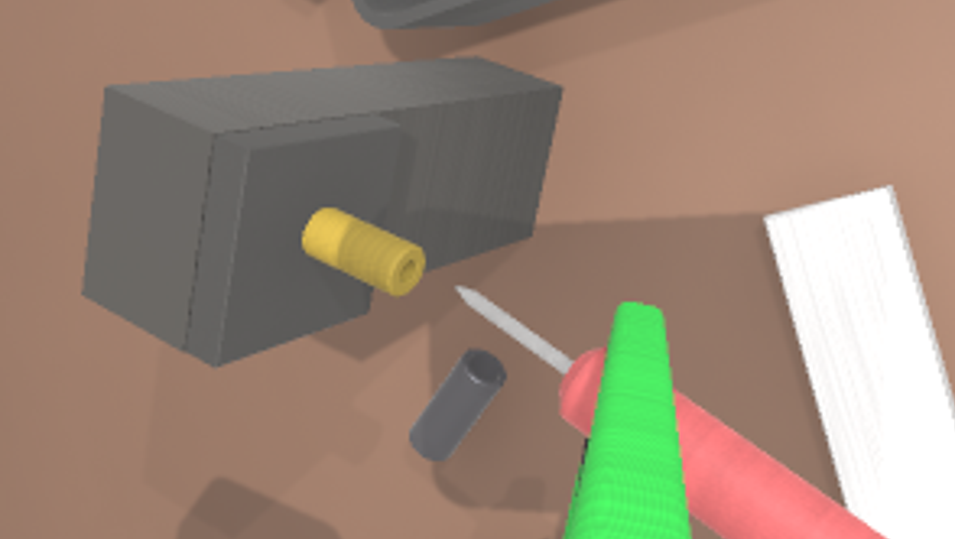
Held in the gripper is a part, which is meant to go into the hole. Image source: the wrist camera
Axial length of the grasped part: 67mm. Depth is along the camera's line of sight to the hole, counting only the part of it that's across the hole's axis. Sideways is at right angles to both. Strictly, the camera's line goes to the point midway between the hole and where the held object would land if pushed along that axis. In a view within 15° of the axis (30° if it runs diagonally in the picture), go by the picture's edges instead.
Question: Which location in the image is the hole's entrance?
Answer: [408, 272]
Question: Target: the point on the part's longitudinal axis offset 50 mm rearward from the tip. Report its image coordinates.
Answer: [766, 510]
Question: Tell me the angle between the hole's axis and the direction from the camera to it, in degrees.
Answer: 56°
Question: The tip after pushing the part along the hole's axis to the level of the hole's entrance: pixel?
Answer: [418, 268]
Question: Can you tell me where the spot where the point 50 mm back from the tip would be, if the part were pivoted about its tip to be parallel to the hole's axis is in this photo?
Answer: [794, 443]
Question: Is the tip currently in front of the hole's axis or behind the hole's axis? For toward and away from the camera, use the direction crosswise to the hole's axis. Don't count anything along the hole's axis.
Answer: behind
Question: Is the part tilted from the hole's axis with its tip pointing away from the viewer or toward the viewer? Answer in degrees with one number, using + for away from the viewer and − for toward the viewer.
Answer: -4
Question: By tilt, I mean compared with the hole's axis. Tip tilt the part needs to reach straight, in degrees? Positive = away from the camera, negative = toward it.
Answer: +4°
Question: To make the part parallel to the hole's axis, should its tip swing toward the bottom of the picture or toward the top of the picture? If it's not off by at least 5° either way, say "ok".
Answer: down
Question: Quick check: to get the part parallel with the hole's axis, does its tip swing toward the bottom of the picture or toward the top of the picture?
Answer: down
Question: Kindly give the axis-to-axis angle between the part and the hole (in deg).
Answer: 10°
